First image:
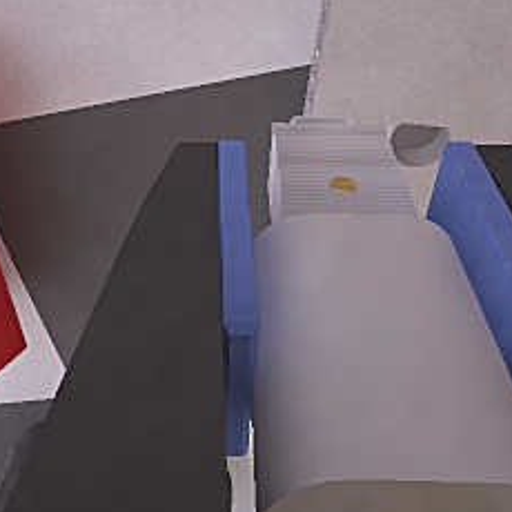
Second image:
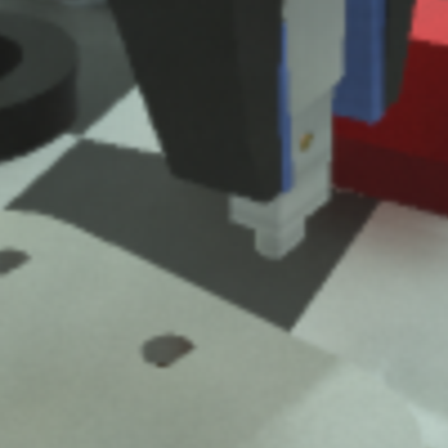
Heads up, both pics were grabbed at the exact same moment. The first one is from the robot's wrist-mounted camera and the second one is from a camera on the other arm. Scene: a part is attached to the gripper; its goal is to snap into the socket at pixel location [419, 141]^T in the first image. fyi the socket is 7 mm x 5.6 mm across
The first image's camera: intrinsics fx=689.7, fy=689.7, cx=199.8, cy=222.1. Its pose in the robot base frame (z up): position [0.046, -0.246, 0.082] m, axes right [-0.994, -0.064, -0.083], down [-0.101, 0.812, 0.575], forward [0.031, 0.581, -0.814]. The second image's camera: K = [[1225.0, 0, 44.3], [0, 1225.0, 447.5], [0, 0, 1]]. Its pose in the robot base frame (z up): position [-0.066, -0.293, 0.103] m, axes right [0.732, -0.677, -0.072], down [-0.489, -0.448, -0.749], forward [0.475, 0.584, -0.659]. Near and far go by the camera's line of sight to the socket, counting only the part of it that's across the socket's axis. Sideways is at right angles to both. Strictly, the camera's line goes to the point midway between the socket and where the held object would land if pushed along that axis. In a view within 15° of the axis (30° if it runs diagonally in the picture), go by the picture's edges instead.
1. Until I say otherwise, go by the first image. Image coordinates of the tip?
[317, 131]
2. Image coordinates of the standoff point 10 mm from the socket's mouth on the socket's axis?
[436, 187]
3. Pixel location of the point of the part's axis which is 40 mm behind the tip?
[402, 505]
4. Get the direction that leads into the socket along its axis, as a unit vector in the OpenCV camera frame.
[0.08, -0.58, 0.81]
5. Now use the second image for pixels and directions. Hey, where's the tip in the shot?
[279, 244]
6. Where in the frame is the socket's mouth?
[168, 350]
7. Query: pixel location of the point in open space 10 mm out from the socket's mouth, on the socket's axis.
[167, 284]
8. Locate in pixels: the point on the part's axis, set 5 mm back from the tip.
[280, 209]
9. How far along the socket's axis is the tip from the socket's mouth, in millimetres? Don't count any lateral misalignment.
11.5 mm
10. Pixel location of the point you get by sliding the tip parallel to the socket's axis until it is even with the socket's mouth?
[275, 321]
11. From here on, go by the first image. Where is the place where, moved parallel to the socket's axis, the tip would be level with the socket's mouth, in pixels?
[312, 83]
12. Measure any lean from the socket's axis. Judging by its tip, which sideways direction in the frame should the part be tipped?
Right
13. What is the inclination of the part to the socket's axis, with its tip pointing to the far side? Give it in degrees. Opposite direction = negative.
-2
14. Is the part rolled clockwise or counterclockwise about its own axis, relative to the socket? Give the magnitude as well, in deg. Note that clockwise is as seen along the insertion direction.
Counterclockwise, 3°
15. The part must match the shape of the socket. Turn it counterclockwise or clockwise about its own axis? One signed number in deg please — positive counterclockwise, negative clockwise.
-3
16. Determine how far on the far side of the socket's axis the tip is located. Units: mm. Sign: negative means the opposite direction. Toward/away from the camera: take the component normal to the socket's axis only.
-10.9
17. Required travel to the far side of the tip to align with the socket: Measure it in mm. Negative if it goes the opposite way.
10.9
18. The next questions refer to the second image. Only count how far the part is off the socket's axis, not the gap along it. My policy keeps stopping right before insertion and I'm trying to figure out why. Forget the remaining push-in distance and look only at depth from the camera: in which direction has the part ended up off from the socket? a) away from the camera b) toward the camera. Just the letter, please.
a
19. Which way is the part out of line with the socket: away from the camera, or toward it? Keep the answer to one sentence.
It is out of line away from the camera.
